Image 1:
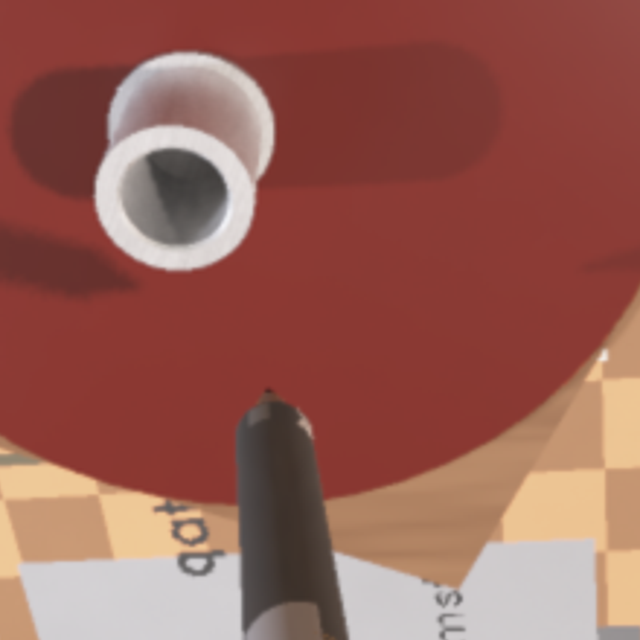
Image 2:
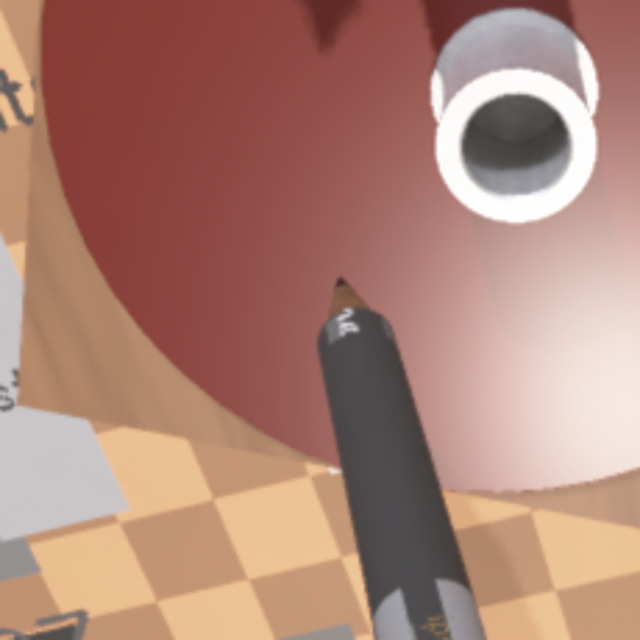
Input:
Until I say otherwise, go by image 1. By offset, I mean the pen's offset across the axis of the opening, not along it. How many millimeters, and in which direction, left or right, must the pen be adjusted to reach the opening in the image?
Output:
18.1 mm, left

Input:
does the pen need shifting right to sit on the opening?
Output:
no

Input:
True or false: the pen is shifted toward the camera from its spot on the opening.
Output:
False

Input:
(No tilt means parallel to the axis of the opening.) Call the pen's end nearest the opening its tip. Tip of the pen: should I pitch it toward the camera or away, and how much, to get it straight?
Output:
Toward, 13.5°

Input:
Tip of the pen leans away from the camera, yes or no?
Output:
Yes

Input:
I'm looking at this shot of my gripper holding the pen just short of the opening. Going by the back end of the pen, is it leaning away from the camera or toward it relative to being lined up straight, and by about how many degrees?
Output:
Toward the camera, 13.5°

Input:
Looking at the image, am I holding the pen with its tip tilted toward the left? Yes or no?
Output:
Yes

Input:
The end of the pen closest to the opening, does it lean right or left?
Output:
It leans left.
